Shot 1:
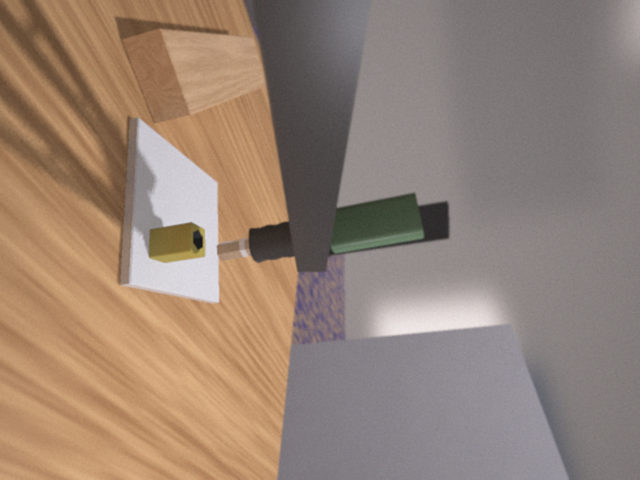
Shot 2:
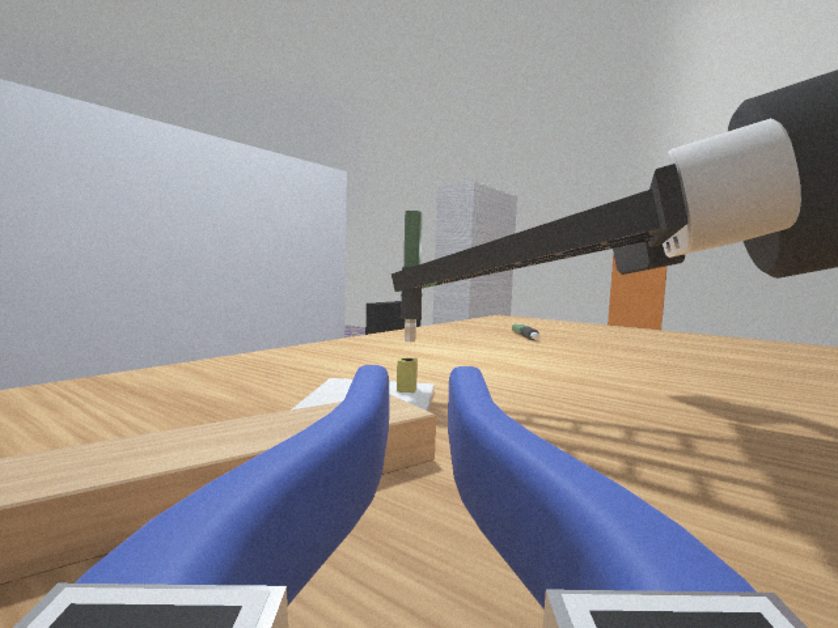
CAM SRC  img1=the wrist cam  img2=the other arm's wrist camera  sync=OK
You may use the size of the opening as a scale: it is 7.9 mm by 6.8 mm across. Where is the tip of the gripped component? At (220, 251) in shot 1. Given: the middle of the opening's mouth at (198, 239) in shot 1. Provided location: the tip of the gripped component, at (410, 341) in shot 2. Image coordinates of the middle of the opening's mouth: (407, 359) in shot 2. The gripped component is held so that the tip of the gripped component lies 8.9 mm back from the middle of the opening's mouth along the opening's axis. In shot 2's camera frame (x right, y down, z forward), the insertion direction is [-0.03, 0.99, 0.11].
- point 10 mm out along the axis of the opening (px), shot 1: (223, 235)
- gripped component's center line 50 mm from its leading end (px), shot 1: (361, 226)
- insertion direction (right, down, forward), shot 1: [-0.97, 0.15, 0.20]
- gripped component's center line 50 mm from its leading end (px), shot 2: (412, 248)
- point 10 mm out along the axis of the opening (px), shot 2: (408, 341)
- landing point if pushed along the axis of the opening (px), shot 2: (409, 357)
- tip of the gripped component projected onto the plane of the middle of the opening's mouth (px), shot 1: (197, 255)
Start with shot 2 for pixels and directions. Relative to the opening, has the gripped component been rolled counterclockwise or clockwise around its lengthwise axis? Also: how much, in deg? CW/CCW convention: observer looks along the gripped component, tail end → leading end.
clockwise, 1°
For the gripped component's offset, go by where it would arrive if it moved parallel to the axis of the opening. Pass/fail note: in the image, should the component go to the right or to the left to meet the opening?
To the left
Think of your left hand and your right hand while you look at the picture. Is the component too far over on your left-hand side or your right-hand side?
It's too far over on the right-hand side.
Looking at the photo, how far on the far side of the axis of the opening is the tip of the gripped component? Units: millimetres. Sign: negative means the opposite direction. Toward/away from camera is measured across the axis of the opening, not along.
5.8
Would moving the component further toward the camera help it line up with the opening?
Yes
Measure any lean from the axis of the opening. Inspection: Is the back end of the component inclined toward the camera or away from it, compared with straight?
The back end is inclined 2° toward the camera.
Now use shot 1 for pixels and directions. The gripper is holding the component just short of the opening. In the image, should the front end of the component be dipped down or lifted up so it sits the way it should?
up
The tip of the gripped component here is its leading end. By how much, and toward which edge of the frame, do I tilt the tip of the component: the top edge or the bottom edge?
2° toward the top edge
